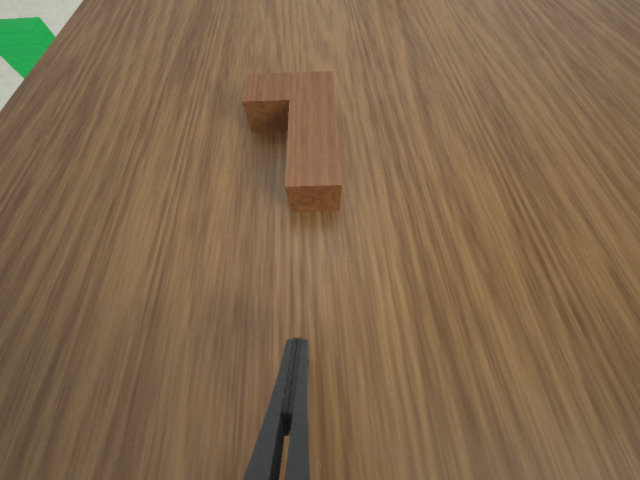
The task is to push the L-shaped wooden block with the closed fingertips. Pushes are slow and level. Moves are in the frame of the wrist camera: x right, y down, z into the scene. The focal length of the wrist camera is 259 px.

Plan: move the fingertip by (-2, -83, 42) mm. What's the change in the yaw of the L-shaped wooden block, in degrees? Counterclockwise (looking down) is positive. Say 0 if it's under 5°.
0

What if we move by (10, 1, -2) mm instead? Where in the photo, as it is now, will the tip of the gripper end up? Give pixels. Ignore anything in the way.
(325, 352)
